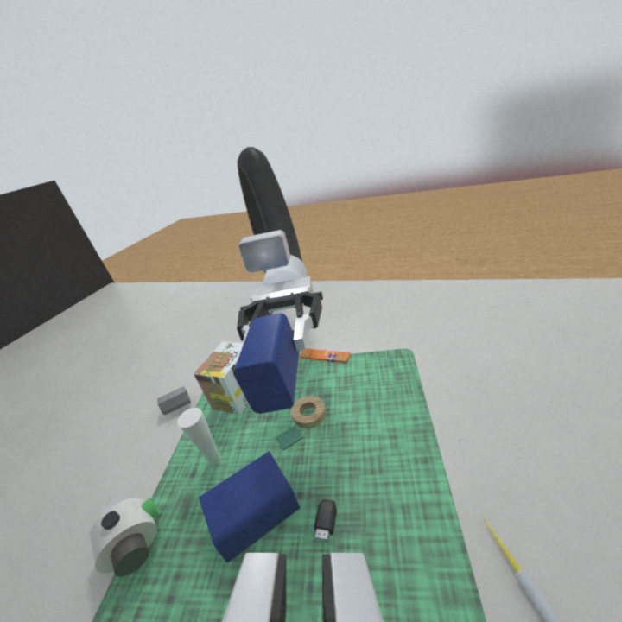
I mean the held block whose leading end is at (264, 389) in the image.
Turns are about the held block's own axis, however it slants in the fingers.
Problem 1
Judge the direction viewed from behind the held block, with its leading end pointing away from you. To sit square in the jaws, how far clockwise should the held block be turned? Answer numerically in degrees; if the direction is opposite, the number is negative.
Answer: -5
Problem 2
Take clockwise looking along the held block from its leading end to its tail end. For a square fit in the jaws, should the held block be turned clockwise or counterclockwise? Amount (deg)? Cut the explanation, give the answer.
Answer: 5° clockwise
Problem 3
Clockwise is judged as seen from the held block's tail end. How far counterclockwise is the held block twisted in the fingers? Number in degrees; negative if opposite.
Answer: -5
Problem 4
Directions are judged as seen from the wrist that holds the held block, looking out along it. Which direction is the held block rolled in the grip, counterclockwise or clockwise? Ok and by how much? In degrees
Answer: 5° clockwise
